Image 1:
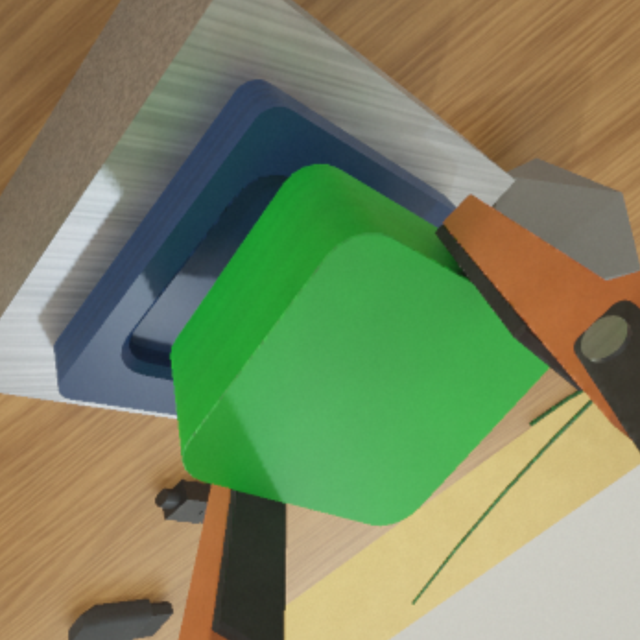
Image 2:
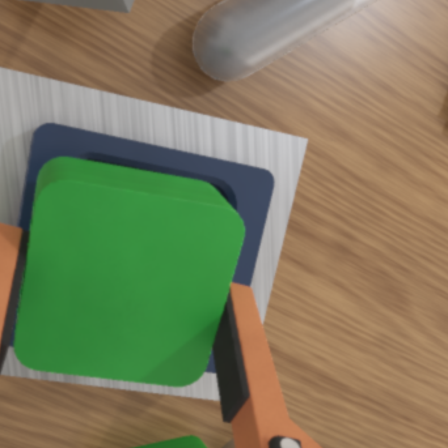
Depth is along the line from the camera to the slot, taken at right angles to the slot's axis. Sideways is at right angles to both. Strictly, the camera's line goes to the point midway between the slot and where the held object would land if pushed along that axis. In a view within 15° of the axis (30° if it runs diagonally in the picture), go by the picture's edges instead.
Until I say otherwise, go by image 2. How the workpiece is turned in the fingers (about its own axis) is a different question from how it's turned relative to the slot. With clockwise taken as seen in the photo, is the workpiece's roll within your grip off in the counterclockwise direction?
Yes

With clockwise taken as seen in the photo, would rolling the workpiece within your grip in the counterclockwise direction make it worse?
Yes

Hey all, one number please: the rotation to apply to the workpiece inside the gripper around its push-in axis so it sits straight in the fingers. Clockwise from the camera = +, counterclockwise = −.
6.0°

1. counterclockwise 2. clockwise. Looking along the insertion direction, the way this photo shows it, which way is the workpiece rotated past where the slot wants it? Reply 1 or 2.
1

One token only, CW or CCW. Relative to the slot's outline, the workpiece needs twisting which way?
CW

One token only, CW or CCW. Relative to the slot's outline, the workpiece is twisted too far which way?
CCW

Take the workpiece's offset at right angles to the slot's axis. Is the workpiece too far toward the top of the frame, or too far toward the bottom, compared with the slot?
Too far toward the top

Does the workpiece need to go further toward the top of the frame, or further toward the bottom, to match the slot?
Further toward the bottom

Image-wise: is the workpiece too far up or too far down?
Too far up

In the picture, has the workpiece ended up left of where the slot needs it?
Yes

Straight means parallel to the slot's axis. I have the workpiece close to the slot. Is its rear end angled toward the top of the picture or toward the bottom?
Bottom

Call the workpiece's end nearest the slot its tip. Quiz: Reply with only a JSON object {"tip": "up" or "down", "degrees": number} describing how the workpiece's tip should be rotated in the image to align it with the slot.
{"tip": "down", "degrees": 11.5}

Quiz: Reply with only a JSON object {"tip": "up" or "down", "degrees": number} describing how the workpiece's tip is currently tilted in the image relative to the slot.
{"tip": "up", "degrees": 11.5}

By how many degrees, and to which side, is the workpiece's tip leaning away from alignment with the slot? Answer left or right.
5.7 degrees, right

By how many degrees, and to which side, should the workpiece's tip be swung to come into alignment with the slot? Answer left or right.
5.7 degrees, left
